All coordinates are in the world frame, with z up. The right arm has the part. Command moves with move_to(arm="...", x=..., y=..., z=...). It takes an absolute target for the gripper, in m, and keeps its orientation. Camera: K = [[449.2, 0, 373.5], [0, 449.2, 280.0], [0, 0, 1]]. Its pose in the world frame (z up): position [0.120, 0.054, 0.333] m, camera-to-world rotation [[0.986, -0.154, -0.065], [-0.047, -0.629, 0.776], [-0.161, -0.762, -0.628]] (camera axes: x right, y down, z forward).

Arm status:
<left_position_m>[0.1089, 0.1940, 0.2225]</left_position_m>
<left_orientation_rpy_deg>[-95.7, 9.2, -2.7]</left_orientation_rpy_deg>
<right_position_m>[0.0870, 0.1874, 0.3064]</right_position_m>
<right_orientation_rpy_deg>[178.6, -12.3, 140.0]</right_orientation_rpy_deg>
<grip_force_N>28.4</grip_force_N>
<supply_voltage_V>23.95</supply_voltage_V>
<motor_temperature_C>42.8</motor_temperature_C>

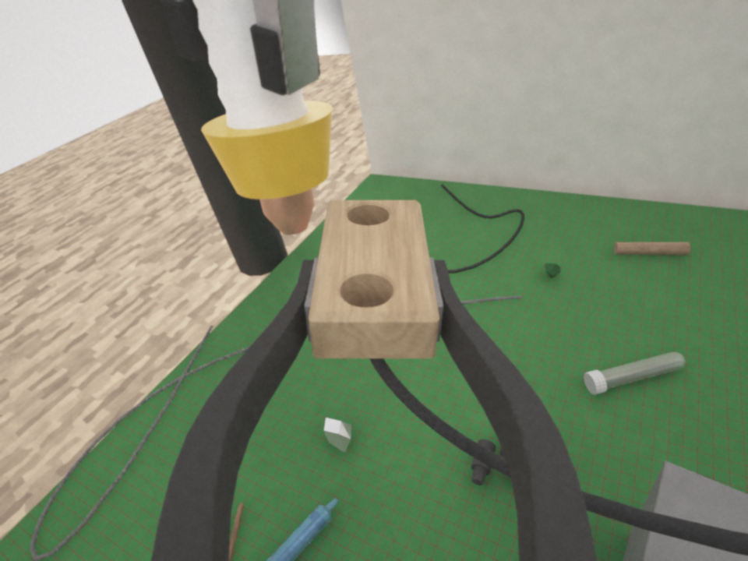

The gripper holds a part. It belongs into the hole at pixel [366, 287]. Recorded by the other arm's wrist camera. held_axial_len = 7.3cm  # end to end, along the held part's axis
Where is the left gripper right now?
[0.1089, 0.1940, 0.2225]

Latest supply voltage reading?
23.95 V
